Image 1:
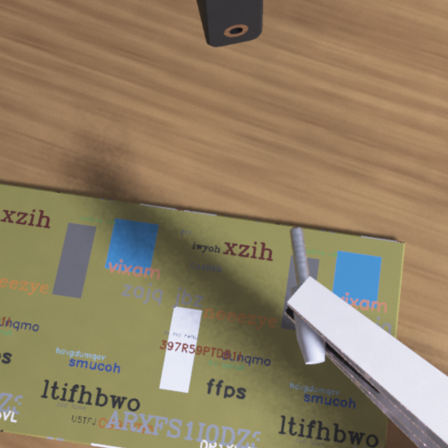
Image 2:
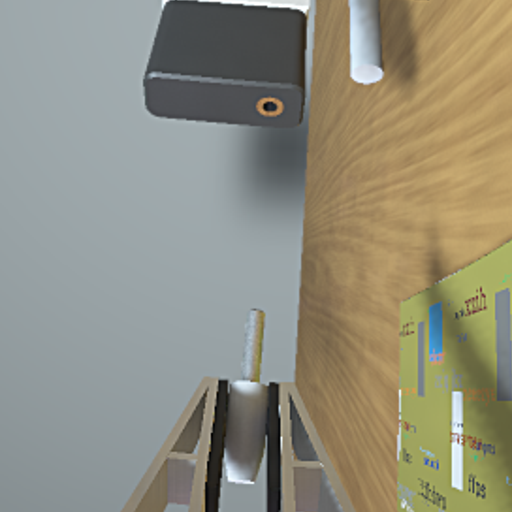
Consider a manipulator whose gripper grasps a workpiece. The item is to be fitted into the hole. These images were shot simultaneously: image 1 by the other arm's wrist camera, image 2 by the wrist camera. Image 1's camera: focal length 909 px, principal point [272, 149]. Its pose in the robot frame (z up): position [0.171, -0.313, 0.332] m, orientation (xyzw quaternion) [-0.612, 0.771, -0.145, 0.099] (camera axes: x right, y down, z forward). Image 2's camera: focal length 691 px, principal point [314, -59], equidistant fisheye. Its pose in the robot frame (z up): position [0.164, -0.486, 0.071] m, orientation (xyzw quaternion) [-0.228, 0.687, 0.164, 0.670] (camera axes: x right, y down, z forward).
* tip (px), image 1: [295, 228]
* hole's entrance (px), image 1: [236, 30]
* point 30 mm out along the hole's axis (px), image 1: [257, 115]
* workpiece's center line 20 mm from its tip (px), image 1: [305, 294]
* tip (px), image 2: [256, 311]
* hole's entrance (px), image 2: [269, 106]
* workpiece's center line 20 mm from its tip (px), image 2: [248, 394]
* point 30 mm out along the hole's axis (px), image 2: [264, 188]
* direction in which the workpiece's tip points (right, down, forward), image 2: [0.04, -0.62, 0.78]
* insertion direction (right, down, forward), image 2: [0.00, -0.53, 0.85]
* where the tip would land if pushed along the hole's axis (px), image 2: [270, 99]
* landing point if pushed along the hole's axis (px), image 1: [245, 28]
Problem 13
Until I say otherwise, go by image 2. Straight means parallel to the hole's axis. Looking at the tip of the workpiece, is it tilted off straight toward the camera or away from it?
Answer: Toward
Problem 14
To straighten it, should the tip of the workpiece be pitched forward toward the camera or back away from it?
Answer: The tip should be pitched back away from the camera.
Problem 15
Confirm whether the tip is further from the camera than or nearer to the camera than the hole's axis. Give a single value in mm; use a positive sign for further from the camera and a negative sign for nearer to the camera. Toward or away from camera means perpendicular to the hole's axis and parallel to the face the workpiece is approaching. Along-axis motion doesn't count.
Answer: -3.0
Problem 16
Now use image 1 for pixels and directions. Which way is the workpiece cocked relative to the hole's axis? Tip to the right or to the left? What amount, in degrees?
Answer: 6 deg right
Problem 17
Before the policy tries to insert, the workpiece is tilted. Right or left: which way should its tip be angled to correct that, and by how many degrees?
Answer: Left, 6 degrees
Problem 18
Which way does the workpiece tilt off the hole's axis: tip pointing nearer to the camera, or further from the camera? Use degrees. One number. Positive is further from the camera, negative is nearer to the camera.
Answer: 2
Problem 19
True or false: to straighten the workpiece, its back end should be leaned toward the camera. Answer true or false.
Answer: false
